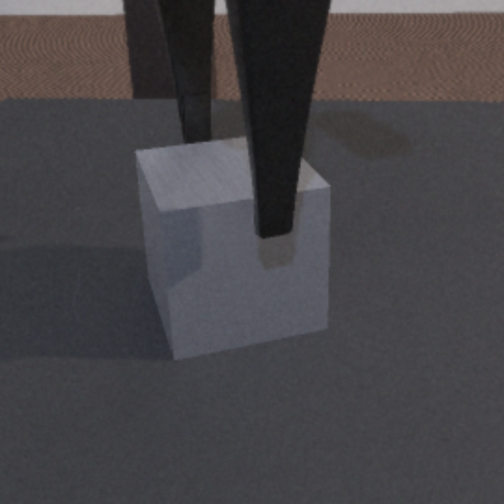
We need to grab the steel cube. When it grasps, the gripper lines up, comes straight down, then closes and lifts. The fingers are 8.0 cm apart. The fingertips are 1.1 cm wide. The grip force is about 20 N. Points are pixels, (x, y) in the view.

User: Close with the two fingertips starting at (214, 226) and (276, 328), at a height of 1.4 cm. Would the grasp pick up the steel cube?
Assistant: Yes.
